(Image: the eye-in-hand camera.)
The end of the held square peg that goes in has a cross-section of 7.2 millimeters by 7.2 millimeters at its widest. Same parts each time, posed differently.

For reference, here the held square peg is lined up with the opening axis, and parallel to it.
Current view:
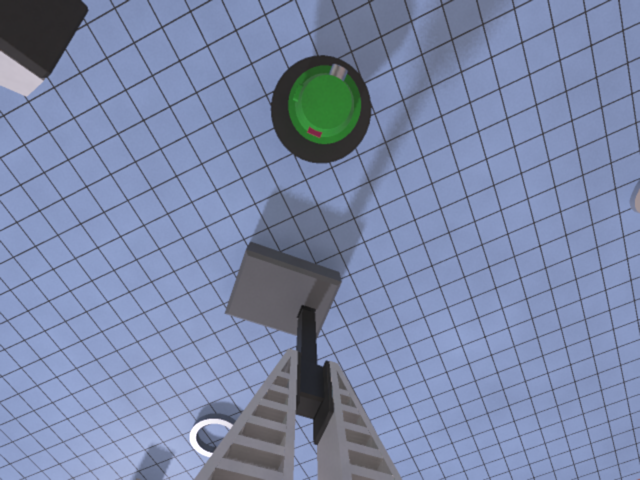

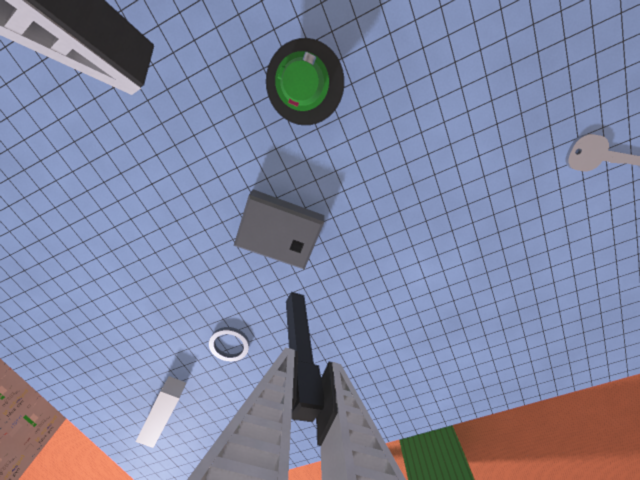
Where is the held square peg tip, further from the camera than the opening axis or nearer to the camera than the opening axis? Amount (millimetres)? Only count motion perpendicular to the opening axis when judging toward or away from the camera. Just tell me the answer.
0.8 mm nearer

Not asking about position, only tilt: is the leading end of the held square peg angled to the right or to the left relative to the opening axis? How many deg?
9° left

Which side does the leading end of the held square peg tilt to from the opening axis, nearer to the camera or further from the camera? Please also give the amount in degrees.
7° nearer
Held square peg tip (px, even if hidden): (294, 297)
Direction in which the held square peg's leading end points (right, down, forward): [-0.12, -0.54, 0.83]
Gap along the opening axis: 62.1 mm

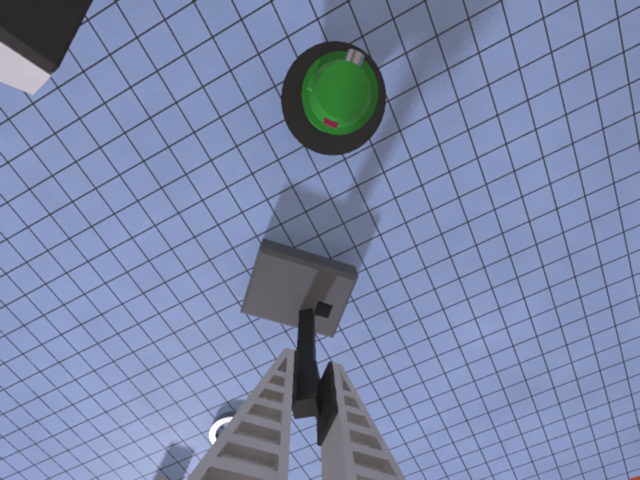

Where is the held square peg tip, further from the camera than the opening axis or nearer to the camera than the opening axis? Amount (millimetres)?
2.4 mm further

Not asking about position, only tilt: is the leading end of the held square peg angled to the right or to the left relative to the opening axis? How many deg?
0°

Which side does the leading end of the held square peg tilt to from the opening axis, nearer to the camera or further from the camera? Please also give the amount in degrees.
0°
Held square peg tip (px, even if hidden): (307, 314)
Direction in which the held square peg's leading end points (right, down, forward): [-0.02, -0.33, 0.94]
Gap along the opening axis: 0.2 mm

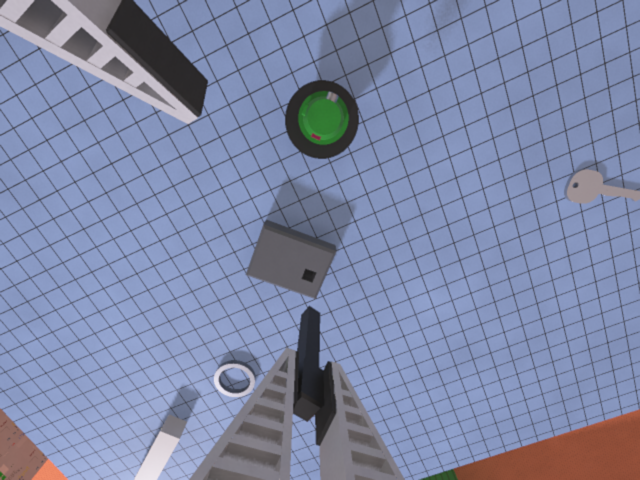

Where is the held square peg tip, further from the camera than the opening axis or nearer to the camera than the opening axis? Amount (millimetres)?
3.3 mm nearer

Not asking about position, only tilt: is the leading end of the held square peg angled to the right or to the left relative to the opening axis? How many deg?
2° right

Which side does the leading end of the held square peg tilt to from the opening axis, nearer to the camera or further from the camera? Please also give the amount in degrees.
2° nearer
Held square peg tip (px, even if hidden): (310, 313)
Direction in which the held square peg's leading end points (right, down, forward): [0.02, -0.35, 0.94]
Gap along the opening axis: 55.6 mm

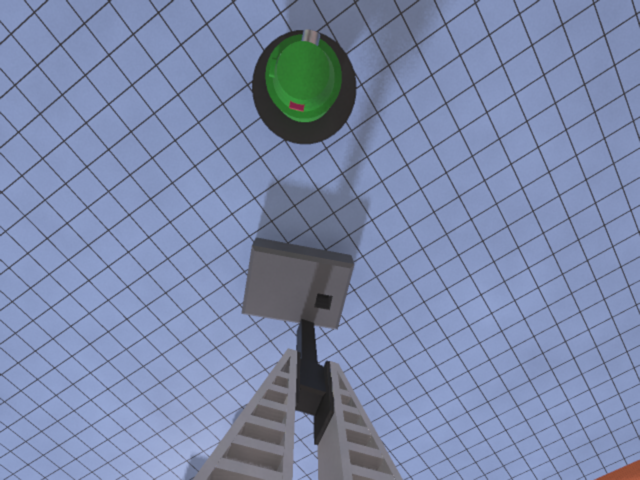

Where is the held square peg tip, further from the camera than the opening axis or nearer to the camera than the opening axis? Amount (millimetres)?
13.8 mm further

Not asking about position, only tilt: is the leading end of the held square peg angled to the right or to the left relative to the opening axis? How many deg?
1° left

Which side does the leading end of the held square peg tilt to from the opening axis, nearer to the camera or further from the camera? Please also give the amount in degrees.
8° further
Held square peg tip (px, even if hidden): (305, 326)
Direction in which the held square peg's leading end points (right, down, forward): [-0.04, -0.18, 0.98]
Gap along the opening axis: 0.6 mm

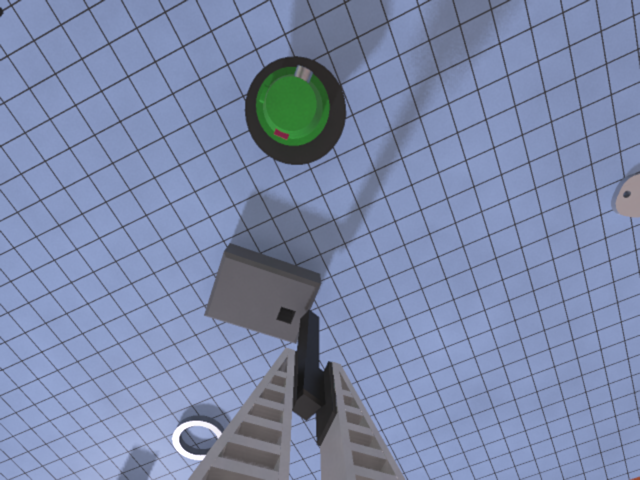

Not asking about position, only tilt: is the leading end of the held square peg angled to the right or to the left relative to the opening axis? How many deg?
2° right

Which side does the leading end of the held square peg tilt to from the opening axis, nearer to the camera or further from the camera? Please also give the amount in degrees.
1° further
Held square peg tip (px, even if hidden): (310, 317)
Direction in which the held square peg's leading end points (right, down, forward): [0.01, -0.30, 0.95]
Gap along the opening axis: 2.0 mm

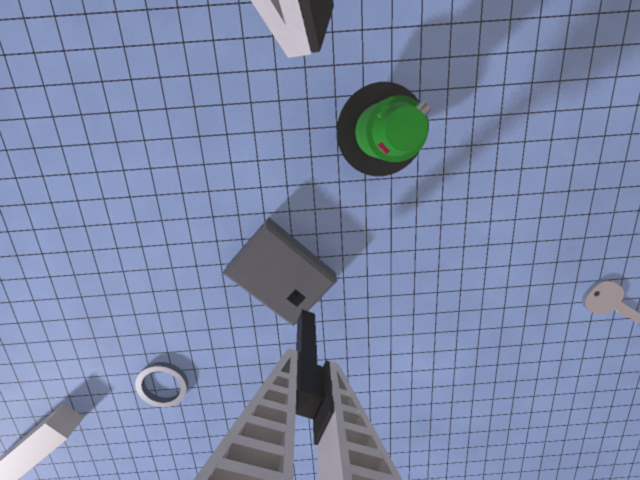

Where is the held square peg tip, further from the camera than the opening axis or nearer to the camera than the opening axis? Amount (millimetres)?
1.6 mm further

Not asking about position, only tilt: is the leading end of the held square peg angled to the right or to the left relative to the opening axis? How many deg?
0°

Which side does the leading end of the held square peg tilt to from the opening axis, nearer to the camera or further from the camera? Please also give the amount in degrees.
0°
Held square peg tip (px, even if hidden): (306, 316)
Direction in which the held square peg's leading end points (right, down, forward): [-0.03, -0.31, 0.95]
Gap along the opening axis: 17.2 mm

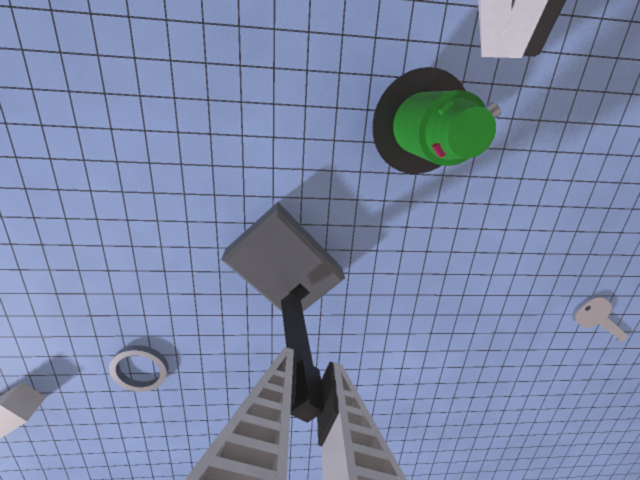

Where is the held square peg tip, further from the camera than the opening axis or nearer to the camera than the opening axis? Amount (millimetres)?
0.8 mm nearer

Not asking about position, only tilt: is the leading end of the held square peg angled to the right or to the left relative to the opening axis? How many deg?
5° left

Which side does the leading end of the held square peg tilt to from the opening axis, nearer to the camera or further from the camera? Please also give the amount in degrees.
8° nearer
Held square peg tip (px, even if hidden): (290, 299)
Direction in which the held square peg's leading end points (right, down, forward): [-0.17, -0.52, 0.84]
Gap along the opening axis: 7.0 mm
